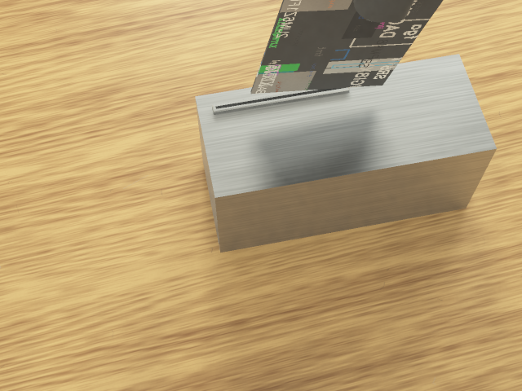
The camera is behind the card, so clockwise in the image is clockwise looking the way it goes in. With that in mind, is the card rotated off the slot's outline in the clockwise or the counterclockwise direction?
It's rotated off in the clockwise direction.
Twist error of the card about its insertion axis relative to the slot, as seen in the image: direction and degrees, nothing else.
clockwise 2°
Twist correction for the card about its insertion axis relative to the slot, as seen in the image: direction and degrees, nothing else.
counterclockwise 2°
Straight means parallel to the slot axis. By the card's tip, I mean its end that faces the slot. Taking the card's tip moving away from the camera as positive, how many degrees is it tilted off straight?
9°
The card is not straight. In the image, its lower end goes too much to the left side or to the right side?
left
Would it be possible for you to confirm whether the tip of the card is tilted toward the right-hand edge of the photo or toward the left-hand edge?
It is tilted toward the left-hand edge.
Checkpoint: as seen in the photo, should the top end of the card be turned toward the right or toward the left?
left
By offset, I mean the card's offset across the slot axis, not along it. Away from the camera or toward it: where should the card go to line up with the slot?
Away from it
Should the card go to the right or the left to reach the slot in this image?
The left
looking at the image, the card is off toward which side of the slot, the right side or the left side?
the right side
